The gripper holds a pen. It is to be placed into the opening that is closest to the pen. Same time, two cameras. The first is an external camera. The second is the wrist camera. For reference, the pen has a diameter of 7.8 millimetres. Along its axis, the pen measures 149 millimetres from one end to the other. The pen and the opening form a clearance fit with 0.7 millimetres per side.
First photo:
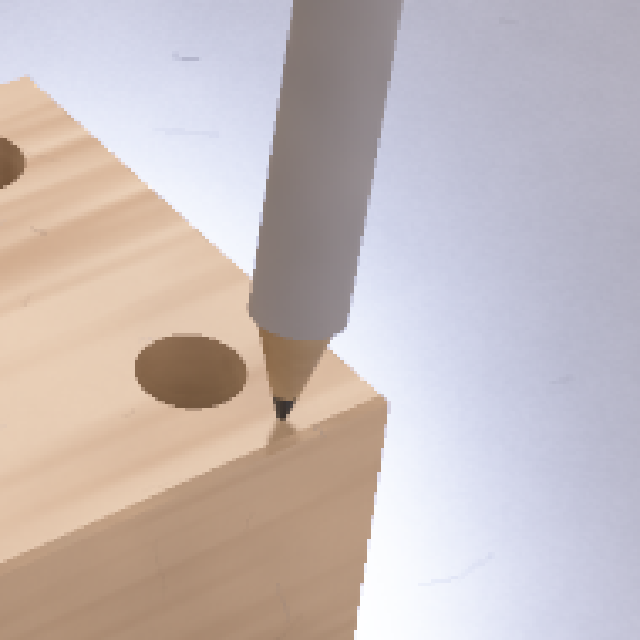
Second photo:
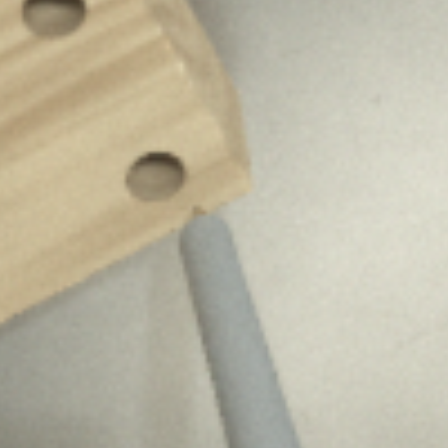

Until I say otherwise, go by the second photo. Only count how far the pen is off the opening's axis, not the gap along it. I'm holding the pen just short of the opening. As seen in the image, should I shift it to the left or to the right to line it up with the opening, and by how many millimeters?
To the left, 5.8 mm
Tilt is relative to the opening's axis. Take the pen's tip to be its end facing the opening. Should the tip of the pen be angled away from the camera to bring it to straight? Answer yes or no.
no
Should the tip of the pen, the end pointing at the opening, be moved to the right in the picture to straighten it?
Yes
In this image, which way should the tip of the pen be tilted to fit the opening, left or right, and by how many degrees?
Right, 5 degrees
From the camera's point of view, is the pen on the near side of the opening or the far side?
The far side.
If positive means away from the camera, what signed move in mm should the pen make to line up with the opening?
-6.8 mm
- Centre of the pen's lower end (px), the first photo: (281, 417)
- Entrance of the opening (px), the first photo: (190, 371)
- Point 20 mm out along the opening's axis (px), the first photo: (206, 172)
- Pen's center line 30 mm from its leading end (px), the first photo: (336, 76)
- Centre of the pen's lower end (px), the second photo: (196, 208)
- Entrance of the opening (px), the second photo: (155, 177)
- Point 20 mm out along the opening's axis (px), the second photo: (159, 259)
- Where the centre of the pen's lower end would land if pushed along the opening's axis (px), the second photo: (196, 208)
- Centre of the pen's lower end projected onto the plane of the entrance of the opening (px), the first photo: (281, 419)
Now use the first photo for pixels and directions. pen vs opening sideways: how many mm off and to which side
7.6 mm, right
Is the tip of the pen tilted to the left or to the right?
The tip is tilted to the left.
